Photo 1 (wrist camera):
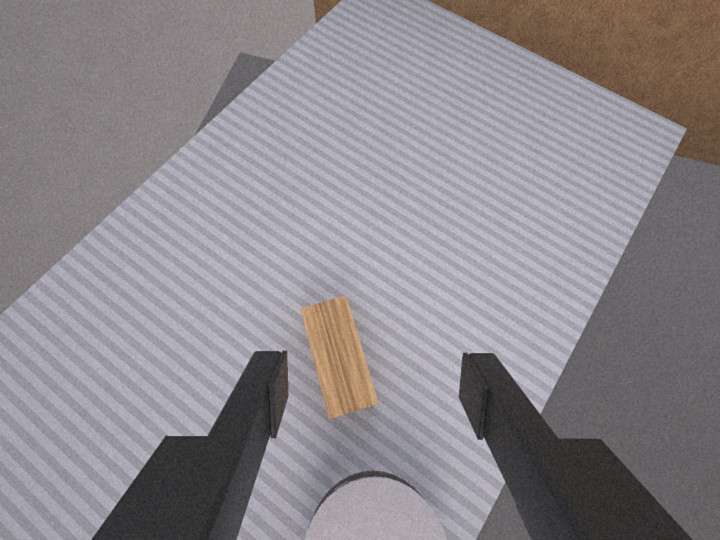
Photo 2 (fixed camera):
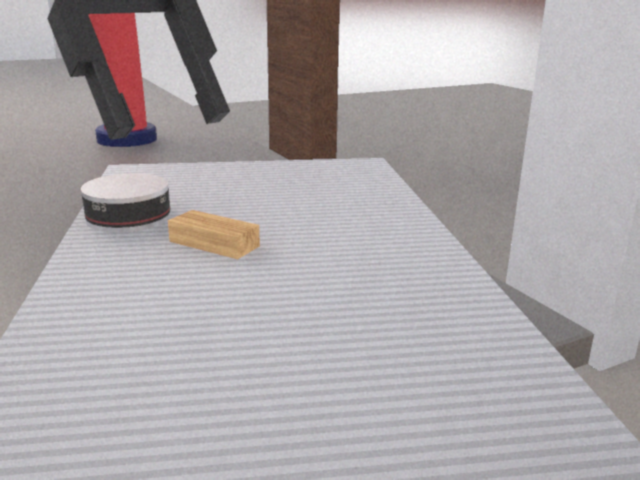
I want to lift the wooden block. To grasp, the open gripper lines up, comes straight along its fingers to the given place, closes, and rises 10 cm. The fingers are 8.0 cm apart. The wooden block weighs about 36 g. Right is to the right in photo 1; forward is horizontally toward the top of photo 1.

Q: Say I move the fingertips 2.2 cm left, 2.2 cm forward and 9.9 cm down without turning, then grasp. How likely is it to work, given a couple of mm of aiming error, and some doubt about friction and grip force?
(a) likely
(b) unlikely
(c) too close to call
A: a
